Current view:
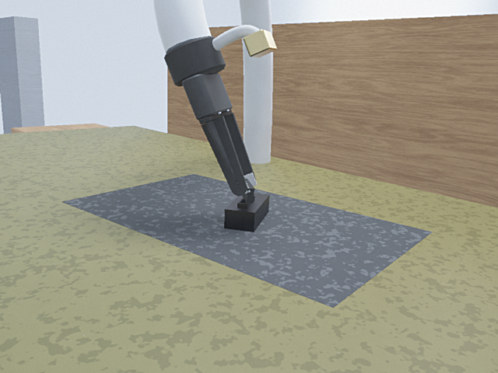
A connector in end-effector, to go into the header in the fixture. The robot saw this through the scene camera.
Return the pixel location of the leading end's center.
(246, 197)
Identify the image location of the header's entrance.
(246, 199)
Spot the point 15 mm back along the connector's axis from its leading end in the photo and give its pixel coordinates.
(247, 186)
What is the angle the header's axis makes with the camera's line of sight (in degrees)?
73.8
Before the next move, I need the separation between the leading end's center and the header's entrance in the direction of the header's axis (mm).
3.2
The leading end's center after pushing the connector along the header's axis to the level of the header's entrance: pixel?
(246, 200)
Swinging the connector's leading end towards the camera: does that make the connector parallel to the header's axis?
Yes
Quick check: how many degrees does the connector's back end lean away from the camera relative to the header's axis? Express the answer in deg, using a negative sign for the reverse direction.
-4.2
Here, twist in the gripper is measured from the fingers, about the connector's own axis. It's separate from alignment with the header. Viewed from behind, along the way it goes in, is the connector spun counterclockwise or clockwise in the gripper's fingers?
counterclockwise
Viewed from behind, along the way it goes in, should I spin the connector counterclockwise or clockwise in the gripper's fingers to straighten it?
clockwise
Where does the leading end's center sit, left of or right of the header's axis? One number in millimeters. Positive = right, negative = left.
-0.2
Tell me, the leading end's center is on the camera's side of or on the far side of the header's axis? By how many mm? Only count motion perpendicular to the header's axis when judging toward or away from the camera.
Hard to tell from this view: probably between 12.0 mm to the camera's side and 8.0 mm to the far side. I'd look again from closer, or from another side.
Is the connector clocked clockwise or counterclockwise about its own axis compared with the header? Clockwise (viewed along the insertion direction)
Counterclockwise
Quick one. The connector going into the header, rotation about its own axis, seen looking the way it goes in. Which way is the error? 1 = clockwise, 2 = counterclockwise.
2
